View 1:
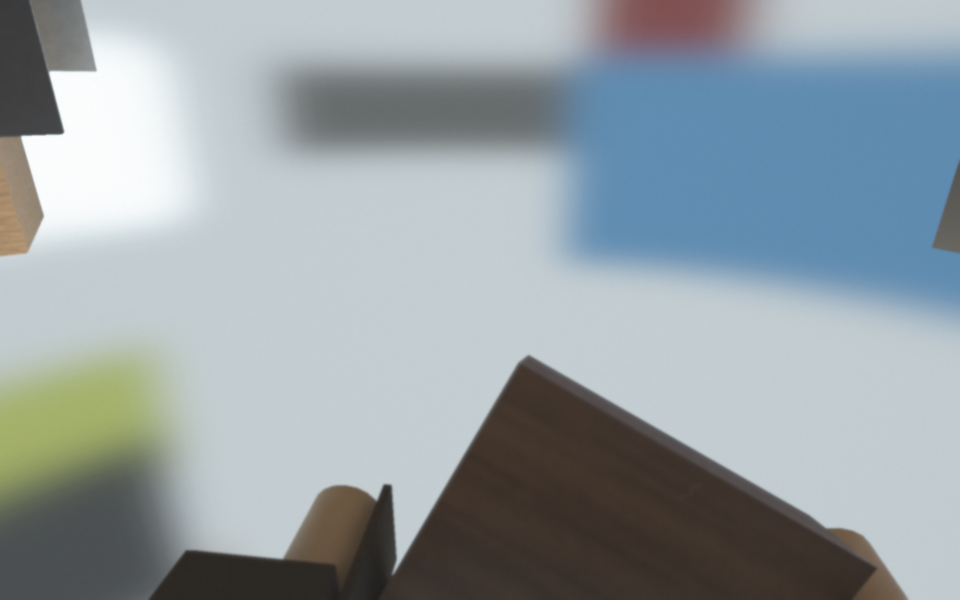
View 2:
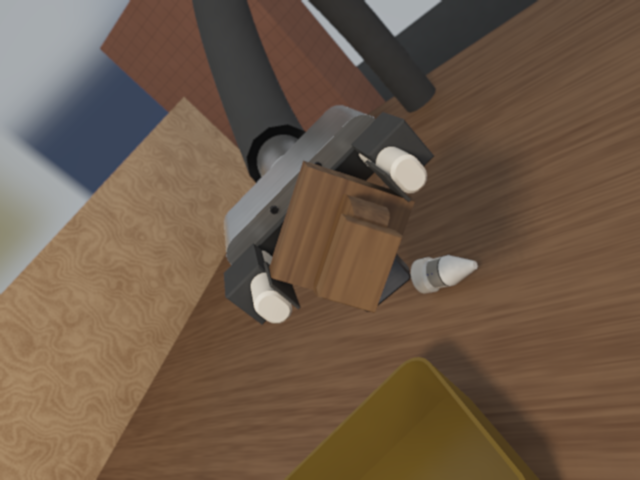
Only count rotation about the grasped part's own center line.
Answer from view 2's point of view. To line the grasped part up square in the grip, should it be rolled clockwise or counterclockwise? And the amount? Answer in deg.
Clockwise, 27 degrees
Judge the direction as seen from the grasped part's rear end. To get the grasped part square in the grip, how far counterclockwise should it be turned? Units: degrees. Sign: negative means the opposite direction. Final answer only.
27
